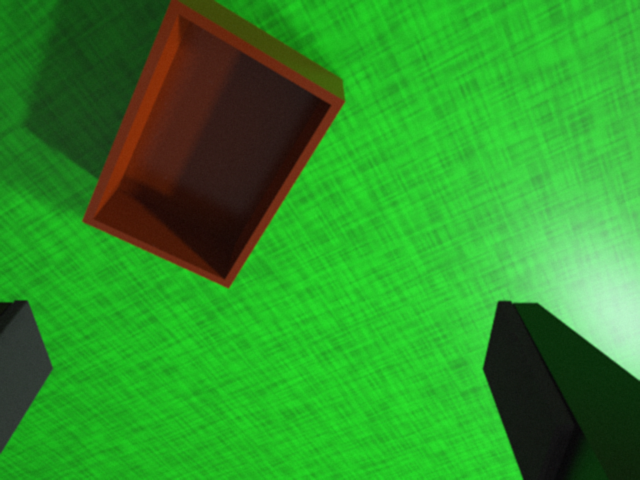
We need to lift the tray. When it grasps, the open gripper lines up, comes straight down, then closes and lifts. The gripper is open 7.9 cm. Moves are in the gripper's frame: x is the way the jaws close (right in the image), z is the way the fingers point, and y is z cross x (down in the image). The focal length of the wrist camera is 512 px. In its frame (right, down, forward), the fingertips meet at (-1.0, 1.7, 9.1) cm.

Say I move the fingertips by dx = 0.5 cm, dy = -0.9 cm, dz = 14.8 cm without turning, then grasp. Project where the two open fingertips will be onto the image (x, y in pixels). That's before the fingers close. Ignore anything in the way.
(215, 77) and (406, 76)

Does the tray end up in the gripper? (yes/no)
yes
